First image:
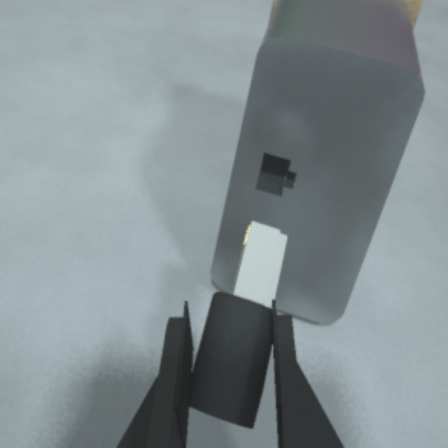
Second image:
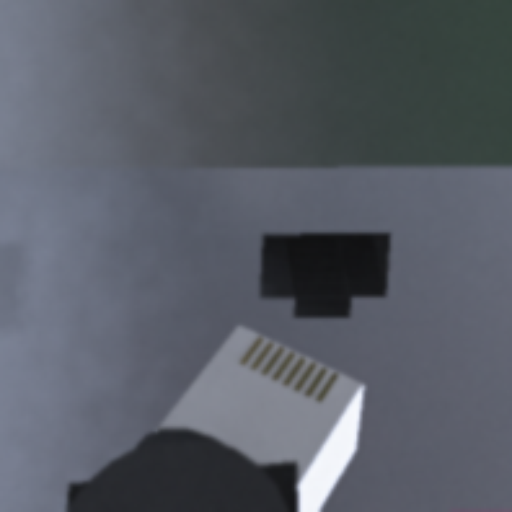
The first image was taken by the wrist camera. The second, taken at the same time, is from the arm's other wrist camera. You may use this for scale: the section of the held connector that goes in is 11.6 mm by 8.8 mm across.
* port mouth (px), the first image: [272, 174]
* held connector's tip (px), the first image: [263, 229]
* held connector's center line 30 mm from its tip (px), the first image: [226, 386]
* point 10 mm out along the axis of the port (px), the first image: [266, 203]
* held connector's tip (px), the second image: [297, 384]
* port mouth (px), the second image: [325, 265]
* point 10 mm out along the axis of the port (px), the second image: [339, 343]
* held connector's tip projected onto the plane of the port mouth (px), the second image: [281, 272]
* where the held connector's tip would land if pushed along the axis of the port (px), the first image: [272, 187]

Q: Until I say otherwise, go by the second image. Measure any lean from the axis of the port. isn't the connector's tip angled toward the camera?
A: no

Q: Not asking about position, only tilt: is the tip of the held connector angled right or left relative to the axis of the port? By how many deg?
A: right, 32°

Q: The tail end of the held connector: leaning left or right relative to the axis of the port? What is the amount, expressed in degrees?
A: left, 32°

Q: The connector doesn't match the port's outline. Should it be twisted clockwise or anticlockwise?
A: anticlockwise
